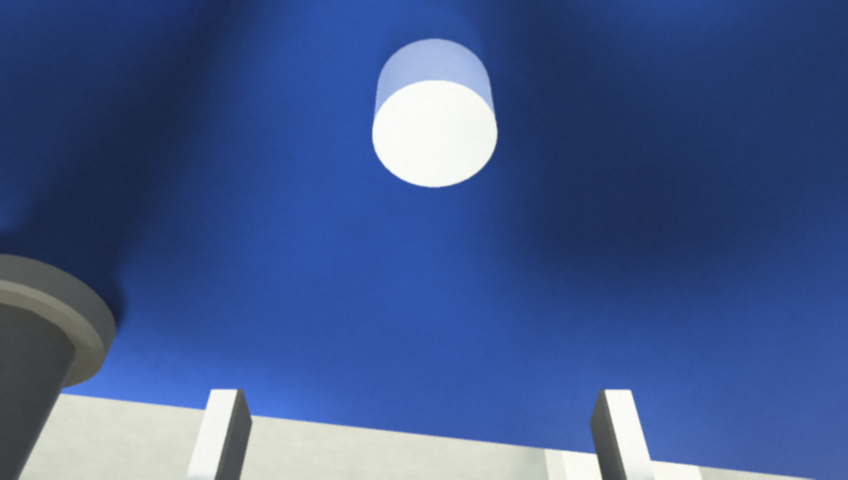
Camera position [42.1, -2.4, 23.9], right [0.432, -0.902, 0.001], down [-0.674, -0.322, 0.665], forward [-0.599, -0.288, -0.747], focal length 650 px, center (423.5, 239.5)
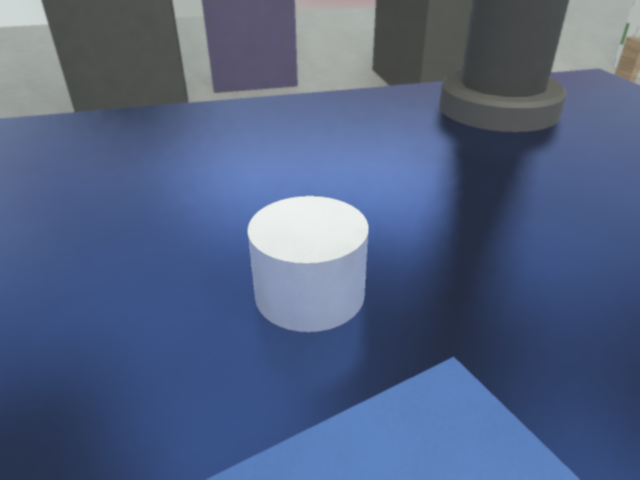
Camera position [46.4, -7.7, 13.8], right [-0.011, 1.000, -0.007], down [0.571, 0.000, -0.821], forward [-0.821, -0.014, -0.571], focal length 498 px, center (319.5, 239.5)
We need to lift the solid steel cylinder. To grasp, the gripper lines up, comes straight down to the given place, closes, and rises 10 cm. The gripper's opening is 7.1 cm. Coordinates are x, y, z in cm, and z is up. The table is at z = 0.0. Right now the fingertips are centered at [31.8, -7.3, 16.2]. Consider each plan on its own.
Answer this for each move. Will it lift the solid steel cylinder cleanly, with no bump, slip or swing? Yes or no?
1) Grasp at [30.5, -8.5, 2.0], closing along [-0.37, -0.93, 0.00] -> Yes
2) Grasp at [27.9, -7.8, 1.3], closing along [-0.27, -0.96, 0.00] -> No
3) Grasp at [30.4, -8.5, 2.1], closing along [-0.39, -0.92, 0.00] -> Yes
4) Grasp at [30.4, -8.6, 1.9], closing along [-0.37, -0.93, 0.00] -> Yes
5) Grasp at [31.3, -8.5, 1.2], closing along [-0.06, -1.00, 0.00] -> Yes
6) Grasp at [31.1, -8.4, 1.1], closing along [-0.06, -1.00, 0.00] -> Yes
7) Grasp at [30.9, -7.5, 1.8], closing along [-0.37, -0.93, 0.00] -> Yes
